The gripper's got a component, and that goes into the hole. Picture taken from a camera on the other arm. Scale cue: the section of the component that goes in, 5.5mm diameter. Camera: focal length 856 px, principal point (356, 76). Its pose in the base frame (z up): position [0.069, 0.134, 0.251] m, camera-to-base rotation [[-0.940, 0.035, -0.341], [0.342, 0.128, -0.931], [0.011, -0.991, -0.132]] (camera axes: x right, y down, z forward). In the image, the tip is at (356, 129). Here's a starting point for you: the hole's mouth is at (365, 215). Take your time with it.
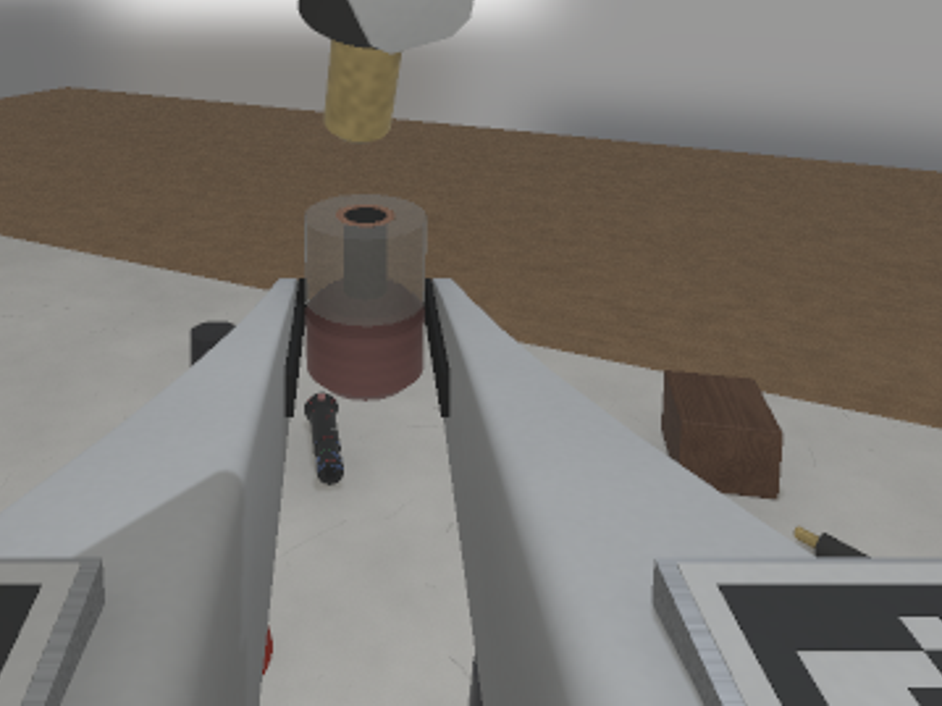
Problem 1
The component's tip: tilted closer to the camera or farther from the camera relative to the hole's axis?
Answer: Farther

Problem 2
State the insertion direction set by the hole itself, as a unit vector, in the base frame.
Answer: [-0.04, -0.07, -1.00]

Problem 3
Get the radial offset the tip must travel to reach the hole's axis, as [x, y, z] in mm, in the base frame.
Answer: [-15.7, -39.7, 3.5]

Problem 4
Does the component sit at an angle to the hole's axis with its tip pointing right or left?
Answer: Left

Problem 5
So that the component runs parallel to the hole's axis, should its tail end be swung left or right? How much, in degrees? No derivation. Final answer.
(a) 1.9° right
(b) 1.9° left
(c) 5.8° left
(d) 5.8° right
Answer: c

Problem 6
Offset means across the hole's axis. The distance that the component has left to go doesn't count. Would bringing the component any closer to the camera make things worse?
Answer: Yes

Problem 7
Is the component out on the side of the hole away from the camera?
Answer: No

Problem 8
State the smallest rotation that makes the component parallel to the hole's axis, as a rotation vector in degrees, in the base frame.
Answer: [22, -2, -1]

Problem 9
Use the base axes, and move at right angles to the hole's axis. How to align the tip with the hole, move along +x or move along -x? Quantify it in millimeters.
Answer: -x, 15.7 mm
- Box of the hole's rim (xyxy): [343, 207, 387, 223]
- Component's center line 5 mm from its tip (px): (362, 78)
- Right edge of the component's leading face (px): (379, 131)
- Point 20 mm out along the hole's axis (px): (365, 71)
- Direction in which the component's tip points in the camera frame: [-0.10, 0.83, 0.55]

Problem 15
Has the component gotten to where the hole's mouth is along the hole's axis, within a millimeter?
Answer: No
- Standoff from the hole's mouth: 24.3 mm
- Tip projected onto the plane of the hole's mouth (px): (356, 396)
